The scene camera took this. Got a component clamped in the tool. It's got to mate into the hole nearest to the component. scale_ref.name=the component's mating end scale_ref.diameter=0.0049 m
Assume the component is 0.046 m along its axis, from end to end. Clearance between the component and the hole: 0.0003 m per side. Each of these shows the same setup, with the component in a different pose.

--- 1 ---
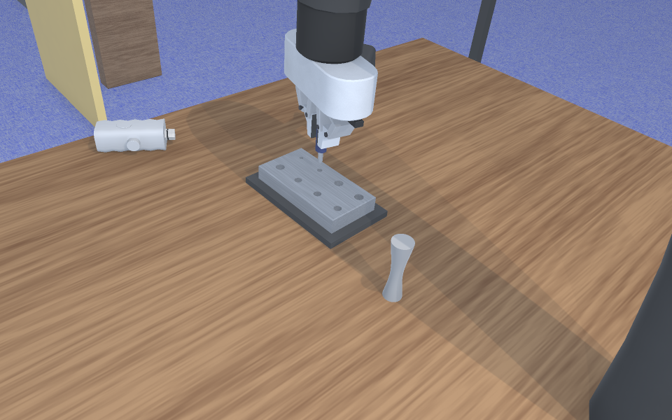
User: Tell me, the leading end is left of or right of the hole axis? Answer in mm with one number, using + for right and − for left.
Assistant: -0.1

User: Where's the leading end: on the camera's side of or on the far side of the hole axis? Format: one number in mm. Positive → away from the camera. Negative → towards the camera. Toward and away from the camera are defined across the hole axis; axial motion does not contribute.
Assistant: -2.6

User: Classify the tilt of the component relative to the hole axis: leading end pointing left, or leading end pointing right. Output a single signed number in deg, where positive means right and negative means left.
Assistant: 0
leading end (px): (320, 162)
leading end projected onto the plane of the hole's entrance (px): (319, 171)
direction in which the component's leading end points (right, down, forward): [-0.07, 0.78, 0.62]

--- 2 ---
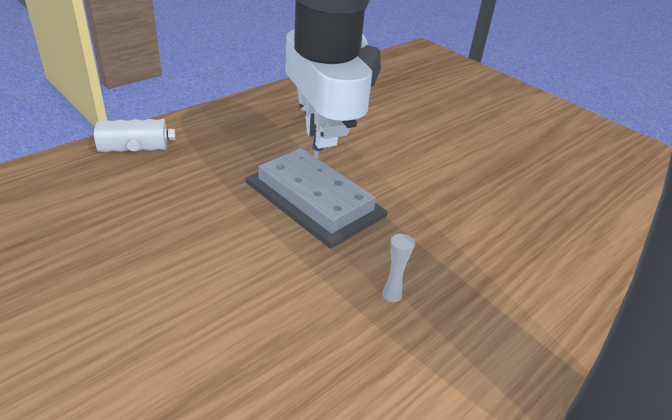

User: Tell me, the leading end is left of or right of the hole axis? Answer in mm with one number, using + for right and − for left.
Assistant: -5.2

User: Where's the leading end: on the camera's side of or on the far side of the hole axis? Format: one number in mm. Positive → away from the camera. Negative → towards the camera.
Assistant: 5.9

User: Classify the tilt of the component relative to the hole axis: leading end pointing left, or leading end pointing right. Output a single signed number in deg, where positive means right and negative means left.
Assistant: -7
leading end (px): (315, 158)
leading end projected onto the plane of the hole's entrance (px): (314, 166)
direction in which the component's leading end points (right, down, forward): [-0.19, 0.69, 0.70]

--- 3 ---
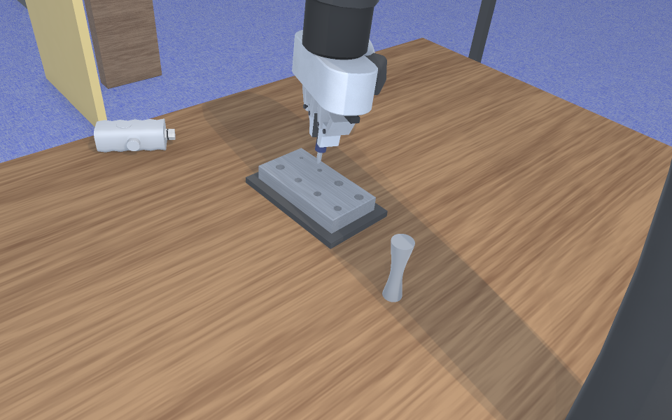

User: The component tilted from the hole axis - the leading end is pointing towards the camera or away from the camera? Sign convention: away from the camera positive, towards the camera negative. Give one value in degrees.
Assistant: -4

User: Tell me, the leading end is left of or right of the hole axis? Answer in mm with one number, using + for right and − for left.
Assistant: -1.9

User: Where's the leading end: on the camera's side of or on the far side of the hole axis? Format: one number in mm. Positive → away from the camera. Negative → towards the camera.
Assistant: -2.6

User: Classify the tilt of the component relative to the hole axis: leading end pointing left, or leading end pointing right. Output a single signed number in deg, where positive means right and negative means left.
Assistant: -5
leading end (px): (318, 163)
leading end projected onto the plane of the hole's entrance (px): (317, 171)
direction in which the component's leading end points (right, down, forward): [-0.17, 0.82, 0.55]
